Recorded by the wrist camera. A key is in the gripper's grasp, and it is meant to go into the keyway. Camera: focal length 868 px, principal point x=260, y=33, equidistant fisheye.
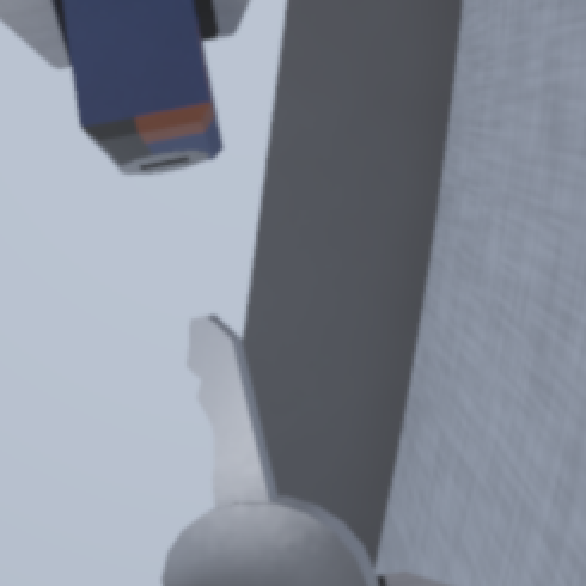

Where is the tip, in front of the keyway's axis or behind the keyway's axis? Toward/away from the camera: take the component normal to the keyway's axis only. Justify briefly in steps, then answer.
Tip at x=203, y=316, keyway at x=164, y=163
Gap along the axis ≈ 21.4 mm
Pushed straight in, it lands at x=166, y=120
Its miss has a component of 41.2 px toward the viewer
Scale that way ≈ 1.84 px/mm
Offset = 41.2 / 1.84 = 22.4 mm
Answer: in front
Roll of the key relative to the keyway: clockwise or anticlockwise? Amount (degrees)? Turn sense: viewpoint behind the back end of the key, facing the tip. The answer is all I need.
20° anticlockwise
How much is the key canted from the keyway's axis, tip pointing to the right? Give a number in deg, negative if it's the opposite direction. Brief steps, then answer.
Tip at x=203, y=316
20 mm back along its center line: x=245, y=502
If it were straight, that would be at x=241, y=501
The difference has a component of 3.7 px to the right
At about 9.82 px/mm, that's 3.7 / 9.82 = 0.4 mm
Its back end leans asin(0.4 / 20) = 1° that way, so its tip points to the left
Answer: -1
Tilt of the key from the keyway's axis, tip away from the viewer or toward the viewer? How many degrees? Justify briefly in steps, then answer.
If it were straight, the key would be seen about 89° from end-on
It's seen about 87° from end-on
Its back end leans 89 - 87 = 2° toward the viewer, so its tip points away from the viewer
Answer: 2° away
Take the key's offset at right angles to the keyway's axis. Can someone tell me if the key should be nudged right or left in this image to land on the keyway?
It should be nudged left.
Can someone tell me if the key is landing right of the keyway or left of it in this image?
It's landing right of it.
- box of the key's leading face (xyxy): [189, 314, 215, 319]
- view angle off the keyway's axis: 78°
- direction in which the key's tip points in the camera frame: [-0.22, -0.91, 0.35]
